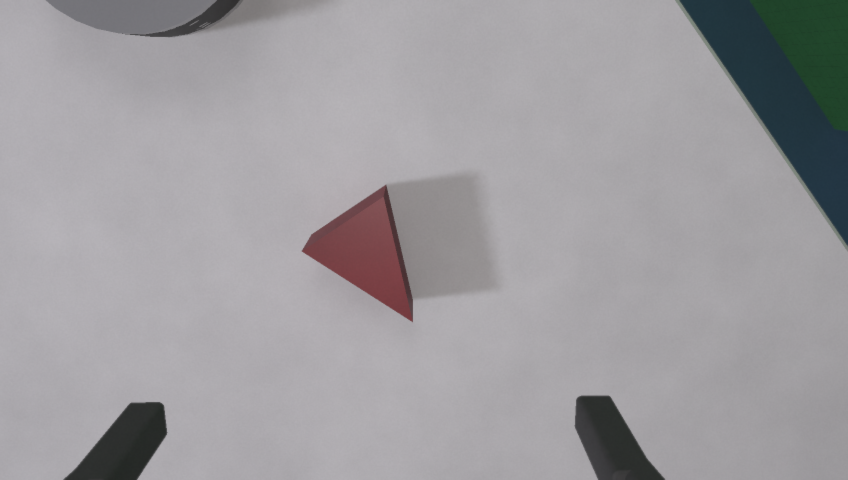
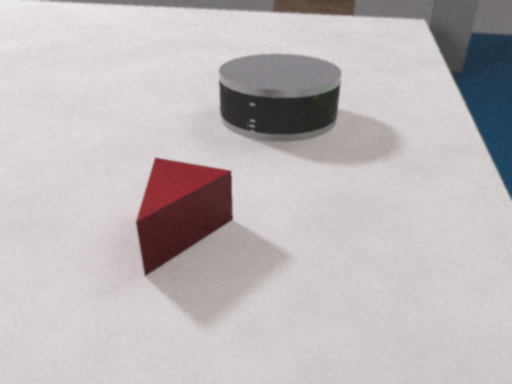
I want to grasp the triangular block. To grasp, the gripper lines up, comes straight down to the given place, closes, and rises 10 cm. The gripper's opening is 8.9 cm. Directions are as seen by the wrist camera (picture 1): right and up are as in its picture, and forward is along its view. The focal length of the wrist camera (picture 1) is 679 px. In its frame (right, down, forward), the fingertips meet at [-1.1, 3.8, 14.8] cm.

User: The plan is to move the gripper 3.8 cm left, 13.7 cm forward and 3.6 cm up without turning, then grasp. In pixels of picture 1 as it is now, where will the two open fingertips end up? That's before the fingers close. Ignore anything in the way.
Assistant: [198, 245] and [411, 243]

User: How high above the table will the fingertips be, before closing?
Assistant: 0.9 cm

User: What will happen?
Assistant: It's held firmly, and lifts cleanly.
